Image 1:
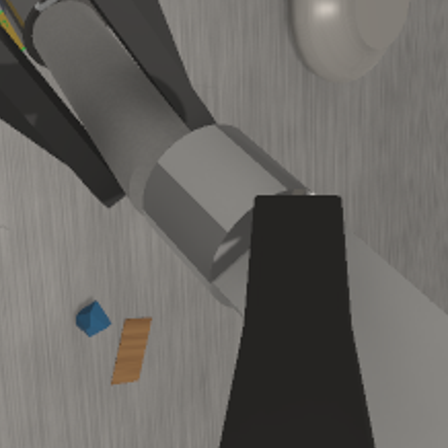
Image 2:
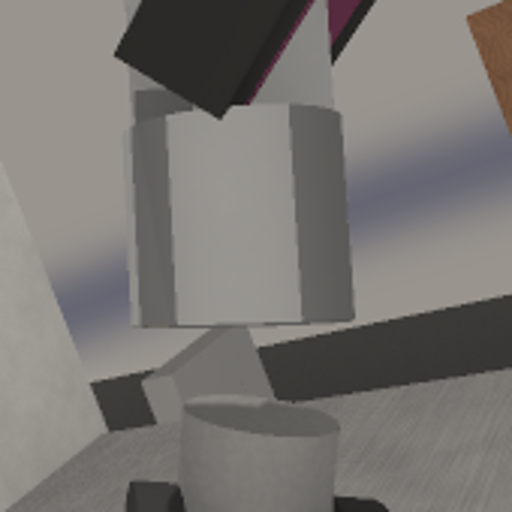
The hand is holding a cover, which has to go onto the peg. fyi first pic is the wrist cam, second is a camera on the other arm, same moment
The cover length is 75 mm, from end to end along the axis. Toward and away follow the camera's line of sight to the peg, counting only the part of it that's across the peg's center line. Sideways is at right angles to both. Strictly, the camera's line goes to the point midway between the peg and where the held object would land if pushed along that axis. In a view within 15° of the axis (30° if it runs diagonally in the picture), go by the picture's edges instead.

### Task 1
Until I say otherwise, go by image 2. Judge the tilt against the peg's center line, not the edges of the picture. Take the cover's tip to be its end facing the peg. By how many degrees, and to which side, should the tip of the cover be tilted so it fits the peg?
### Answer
8.0° to the left
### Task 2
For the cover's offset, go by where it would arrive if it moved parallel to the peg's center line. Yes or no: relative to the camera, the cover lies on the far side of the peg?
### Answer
No
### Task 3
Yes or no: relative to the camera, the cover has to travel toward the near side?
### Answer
No
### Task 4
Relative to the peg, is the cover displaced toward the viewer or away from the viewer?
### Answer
Toward the viewer
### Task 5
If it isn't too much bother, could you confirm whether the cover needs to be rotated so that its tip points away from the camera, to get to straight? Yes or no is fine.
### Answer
Yes
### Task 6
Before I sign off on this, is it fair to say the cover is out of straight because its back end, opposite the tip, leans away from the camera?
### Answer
Yes
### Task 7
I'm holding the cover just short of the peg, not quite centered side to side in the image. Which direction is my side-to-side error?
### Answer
Leftward.
